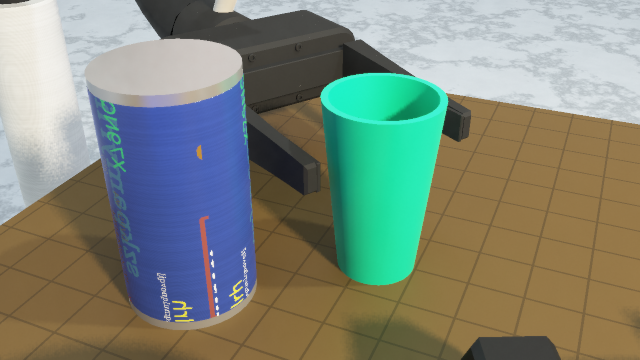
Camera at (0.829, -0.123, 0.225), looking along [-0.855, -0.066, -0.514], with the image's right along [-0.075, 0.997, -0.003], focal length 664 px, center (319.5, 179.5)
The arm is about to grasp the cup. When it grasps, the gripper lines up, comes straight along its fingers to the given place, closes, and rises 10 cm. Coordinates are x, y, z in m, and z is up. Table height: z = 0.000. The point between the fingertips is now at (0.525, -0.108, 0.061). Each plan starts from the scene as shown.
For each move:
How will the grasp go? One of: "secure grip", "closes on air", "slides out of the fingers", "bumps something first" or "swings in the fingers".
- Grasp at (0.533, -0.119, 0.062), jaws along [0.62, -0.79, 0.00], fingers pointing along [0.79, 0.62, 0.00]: secure grip
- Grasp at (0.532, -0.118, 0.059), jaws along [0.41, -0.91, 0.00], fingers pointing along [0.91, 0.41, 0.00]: secure grip
